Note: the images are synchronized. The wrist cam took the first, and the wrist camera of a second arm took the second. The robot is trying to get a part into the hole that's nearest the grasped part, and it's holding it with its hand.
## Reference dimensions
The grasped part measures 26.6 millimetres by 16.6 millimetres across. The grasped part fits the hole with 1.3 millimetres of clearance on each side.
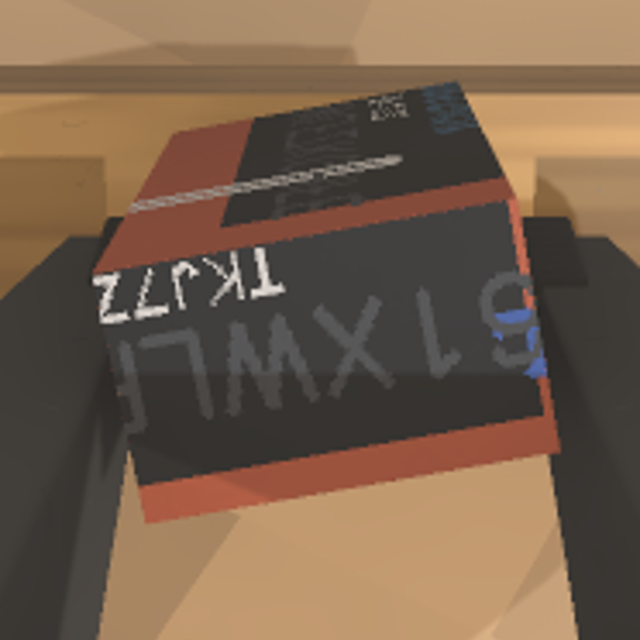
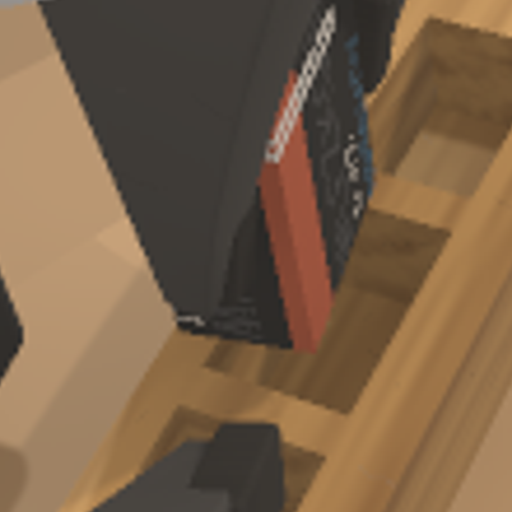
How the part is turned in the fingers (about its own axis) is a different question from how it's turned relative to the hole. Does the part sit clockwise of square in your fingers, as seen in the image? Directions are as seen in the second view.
No
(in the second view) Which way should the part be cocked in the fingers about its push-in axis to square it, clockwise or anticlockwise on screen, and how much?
clockwise, 10.5°
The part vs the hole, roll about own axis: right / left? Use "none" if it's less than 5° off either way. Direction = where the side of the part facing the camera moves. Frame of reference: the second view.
Right
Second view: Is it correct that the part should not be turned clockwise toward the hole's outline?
No
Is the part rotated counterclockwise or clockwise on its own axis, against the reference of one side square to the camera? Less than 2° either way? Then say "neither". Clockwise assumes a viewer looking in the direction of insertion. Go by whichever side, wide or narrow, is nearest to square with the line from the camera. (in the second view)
Clockwise
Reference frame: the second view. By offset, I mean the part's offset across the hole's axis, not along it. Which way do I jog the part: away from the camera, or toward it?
toward
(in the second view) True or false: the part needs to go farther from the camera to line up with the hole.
False
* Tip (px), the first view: [331, 193]
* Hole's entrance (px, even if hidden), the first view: [320, 254]
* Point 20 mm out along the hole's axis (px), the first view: [317, 311]
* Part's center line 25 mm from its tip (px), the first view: [330, 257]
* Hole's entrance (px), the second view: [329, 297]
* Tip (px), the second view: [279, 254]
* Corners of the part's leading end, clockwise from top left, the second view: [248, 165], [375, 182], [315, 353], [179, 332]
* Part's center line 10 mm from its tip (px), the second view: [268, 198]
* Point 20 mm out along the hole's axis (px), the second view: [309, 183]
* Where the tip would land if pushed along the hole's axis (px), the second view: [284, 275]
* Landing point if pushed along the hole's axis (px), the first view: [331, 185]
